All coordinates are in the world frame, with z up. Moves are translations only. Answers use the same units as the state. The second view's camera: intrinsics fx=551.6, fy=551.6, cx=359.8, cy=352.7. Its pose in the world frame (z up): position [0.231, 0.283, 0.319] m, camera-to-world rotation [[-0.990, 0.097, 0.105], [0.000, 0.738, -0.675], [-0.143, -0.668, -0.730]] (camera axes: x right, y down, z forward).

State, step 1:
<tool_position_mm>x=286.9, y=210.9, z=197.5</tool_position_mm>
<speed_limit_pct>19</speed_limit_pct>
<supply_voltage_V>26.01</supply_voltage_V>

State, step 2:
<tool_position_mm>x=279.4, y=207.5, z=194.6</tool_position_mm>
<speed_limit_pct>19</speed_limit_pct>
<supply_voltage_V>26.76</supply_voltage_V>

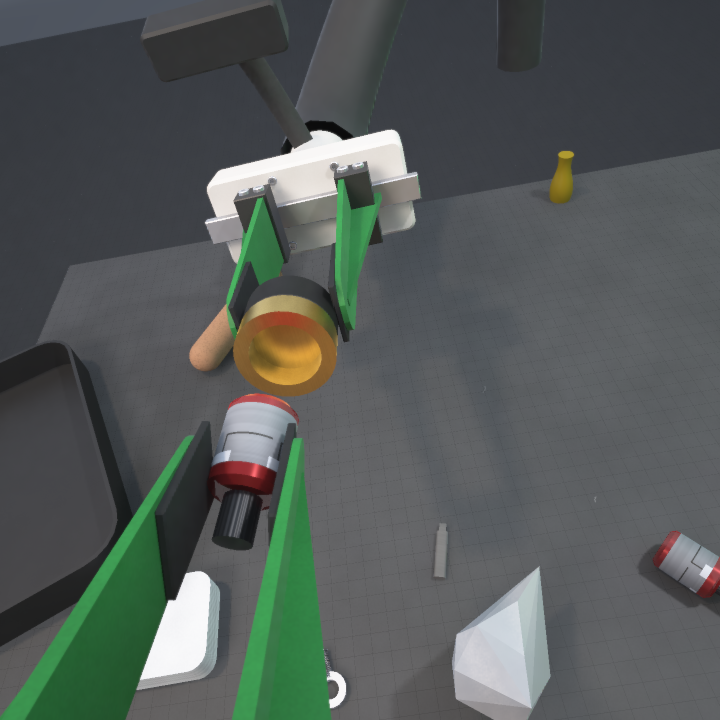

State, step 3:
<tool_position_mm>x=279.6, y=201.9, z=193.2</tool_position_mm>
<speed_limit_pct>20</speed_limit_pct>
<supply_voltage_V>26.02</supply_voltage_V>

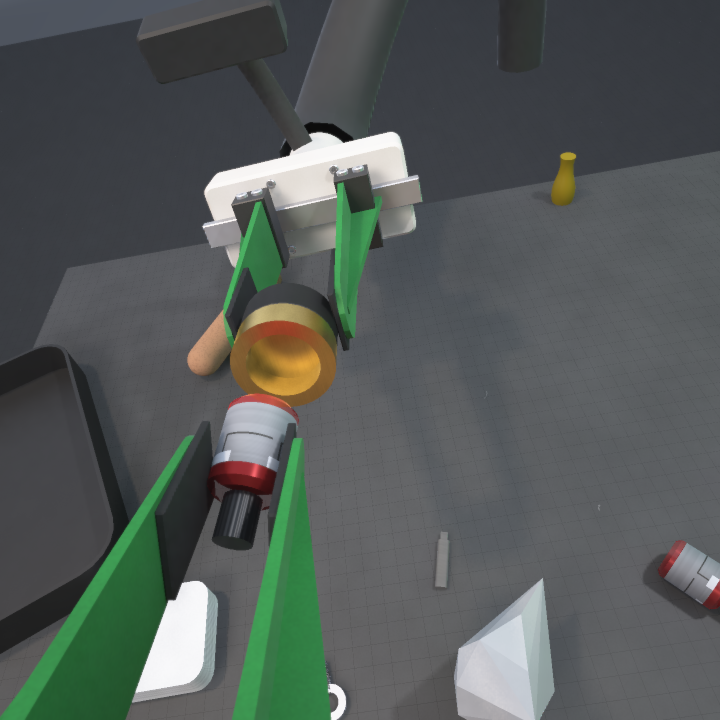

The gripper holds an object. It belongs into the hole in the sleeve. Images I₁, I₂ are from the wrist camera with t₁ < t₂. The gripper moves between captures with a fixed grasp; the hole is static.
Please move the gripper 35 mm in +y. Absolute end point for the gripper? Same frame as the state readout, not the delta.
x=279.6, y=236.9, z=193.2
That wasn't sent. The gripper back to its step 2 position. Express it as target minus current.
x=-0.2, y=5.6, z=1.4
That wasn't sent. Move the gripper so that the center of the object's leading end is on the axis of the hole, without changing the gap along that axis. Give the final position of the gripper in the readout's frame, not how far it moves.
x=276.3, y=201.6, z=193.9
